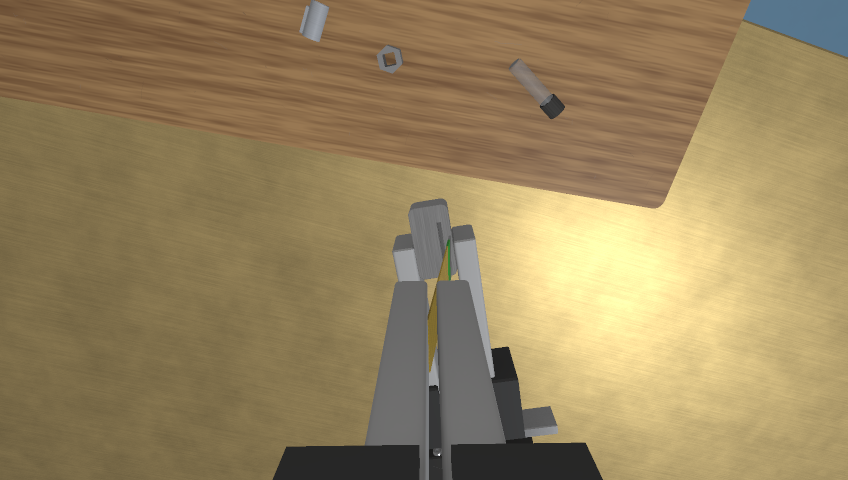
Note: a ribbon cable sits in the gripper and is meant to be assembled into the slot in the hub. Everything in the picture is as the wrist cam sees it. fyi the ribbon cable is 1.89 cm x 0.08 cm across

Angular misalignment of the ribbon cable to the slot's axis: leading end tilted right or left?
Right
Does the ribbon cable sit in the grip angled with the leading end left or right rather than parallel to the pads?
Right
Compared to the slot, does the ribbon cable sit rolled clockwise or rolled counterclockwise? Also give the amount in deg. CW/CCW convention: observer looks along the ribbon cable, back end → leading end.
8 degrees clockwise
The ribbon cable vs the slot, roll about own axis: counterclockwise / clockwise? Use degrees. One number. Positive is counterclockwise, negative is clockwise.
-8
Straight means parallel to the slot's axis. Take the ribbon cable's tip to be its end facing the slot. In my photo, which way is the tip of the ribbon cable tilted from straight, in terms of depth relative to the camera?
Toward the camera
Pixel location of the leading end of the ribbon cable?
(450, 256)
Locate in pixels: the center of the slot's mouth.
(442, 243)
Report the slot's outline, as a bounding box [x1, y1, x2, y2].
[436, 222, 447, 264]
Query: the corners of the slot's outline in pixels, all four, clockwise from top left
(436, 223), (440, 222), (447, 263), (443, 264)
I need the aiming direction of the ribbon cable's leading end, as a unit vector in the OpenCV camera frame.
[0.16, -0.41, 0.90]
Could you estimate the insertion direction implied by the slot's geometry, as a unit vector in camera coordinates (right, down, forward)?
[0.03, -0.26, 0.96]
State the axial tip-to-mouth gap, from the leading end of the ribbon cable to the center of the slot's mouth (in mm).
19.5
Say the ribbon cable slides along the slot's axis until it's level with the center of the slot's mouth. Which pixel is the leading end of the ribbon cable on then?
(449, 243)
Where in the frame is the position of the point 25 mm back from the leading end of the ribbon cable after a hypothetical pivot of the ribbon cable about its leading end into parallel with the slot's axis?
(451, 277)
